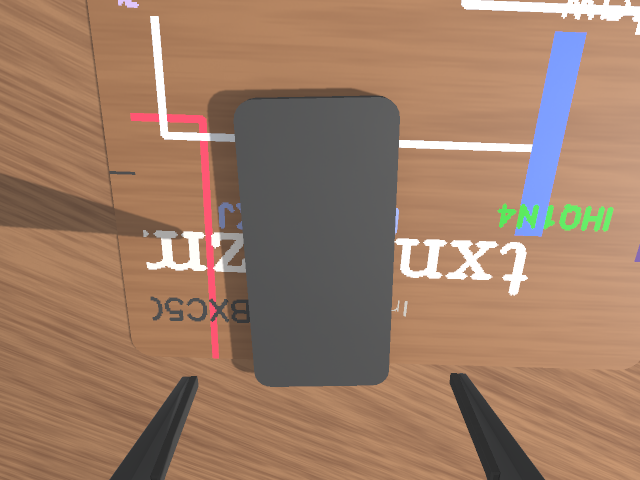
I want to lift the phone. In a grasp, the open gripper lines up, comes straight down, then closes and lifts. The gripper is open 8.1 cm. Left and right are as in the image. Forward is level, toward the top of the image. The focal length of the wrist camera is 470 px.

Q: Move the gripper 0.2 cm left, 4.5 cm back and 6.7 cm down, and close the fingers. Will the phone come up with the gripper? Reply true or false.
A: true

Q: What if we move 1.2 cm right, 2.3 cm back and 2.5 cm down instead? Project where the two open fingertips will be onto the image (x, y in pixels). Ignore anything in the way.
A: (248, 386) and (456, 384)

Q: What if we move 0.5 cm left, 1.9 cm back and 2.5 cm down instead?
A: (205, 378) and (414, 376)

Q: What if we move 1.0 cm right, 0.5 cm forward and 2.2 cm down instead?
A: (239, 330) and (462, 328)

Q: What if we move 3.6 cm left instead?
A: (87, 380) and (338, 377)

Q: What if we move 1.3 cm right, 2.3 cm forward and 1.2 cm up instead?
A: (227, 340) and (516, 337)

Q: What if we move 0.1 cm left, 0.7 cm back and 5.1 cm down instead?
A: (226, 317) and (415, 314)
